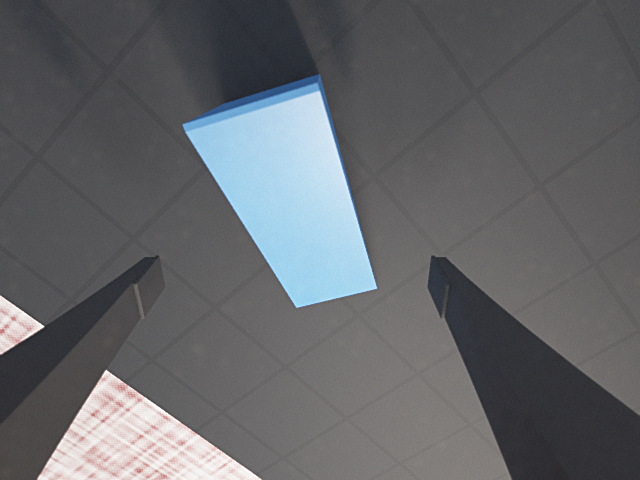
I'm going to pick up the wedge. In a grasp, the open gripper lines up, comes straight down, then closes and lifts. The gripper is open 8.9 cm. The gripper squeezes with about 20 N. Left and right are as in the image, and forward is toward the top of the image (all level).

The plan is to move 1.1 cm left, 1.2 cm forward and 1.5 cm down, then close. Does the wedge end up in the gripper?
Yes

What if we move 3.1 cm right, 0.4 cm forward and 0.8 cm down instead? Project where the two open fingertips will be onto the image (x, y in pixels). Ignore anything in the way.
[259, 250] and [515, 250]
